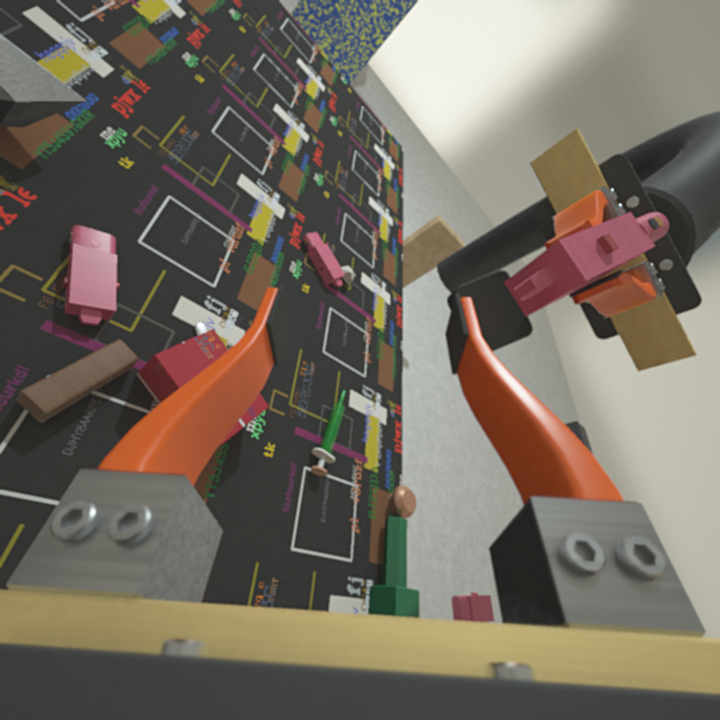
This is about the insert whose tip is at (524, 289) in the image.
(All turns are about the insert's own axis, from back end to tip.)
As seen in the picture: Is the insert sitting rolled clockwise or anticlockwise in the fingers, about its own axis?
Anticlockwise

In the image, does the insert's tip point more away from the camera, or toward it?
Toward

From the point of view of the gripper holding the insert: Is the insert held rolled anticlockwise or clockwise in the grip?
Clockwise
